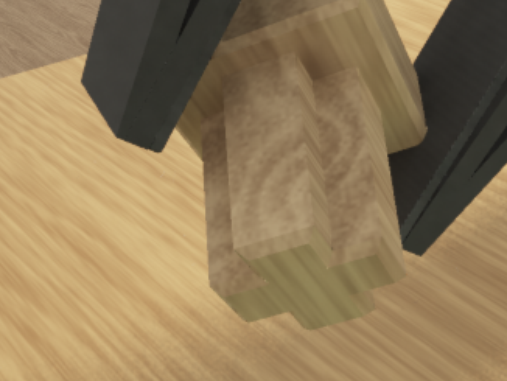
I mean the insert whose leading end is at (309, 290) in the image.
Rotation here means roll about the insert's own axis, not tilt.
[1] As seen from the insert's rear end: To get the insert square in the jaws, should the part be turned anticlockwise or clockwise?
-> clockwise
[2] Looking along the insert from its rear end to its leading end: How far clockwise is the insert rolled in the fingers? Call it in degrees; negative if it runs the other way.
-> -29
